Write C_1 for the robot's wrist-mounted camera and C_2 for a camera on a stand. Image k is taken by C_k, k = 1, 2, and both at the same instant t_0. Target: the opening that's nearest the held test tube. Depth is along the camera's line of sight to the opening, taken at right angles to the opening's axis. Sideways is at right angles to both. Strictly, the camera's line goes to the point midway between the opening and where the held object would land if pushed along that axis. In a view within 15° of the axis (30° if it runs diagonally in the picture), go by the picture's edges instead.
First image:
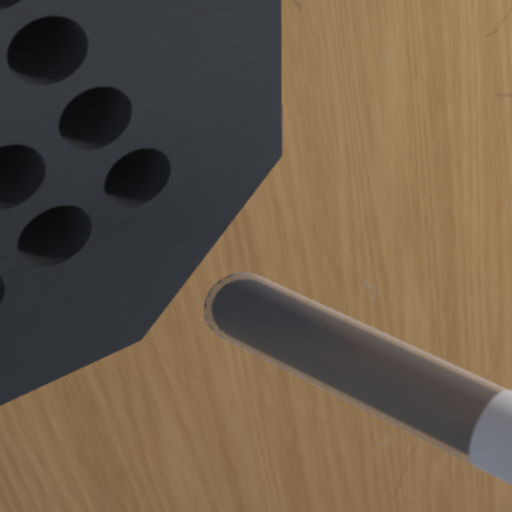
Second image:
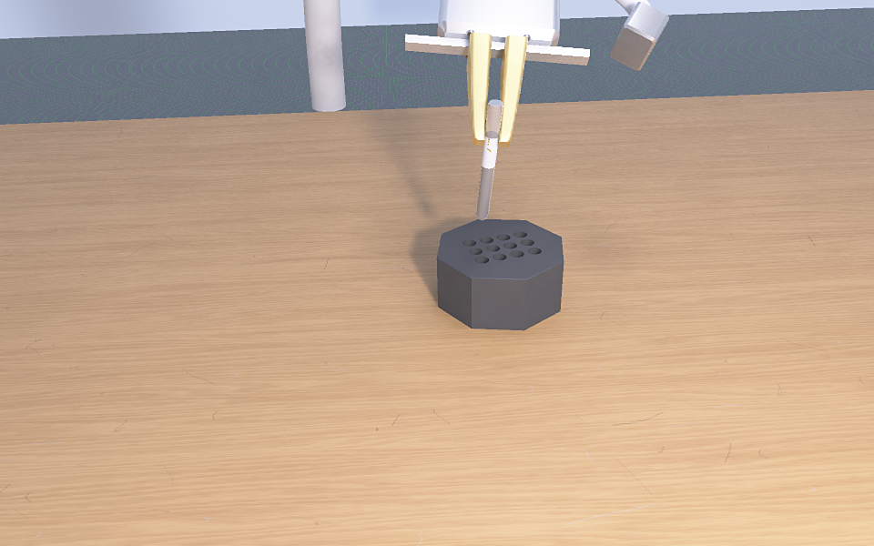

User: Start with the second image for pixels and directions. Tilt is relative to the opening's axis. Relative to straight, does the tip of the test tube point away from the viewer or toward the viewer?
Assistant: away

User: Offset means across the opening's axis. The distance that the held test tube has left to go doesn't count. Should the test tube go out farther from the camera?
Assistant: No

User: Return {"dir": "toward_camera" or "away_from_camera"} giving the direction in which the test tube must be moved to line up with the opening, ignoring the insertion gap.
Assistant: {"dir": "toward_camera"}

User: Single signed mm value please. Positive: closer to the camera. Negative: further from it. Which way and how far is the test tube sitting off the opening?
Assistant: -4

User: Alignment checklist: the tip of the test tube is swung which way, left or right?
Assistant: left

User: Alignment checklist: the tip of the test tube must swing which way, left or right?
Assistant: right
